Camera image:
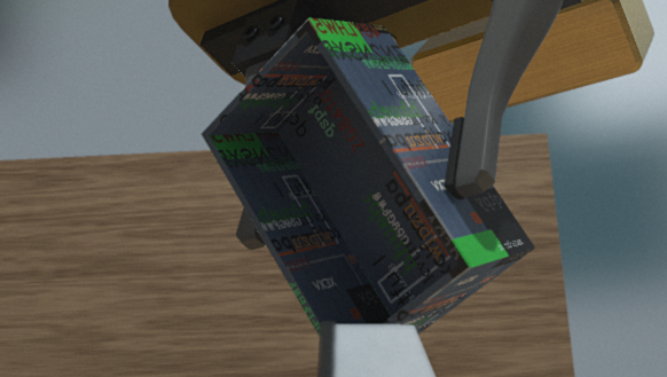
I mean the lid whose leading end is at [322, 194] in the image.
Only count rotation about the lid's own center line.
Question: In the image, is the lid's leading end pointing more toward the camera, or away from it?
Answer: toward
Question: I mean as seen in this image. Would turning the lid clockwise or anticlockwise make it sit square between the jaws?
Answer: clockwise
